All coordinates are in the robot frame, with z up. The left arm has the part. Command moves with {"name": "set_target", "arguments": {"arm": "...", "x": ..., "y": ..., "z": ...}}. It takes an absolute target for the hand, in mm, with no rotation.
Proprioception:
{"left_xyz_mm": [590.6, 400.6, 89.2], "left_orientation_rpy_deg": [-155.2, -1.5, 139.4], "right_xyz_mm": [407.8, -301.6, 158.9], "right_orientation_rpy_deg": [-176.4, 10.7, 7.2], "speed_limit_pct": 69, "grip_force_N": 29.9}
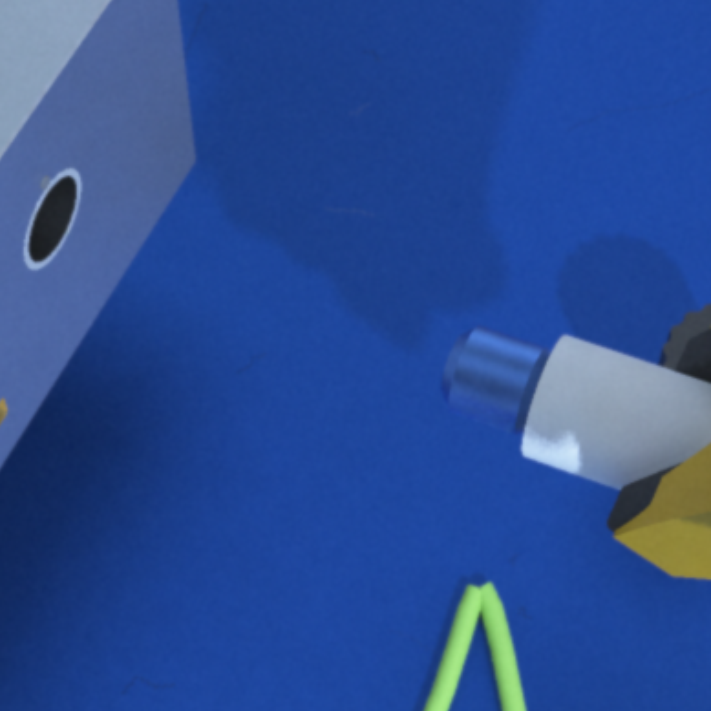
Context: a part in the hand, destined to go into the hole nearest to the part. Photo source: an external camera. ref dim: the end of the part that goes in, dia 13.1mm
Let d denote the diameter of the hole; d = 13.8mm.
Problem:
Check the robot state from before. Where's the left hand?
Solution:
[590.6, 400.6, 89.2]
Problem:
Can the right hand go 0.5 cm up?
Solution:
{"name": "set_target", "arguments": {"arm": "right", "x": 407.8, "y": -301.6, "z": 163.9}}
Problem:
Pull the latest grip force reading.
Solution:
29.9 N
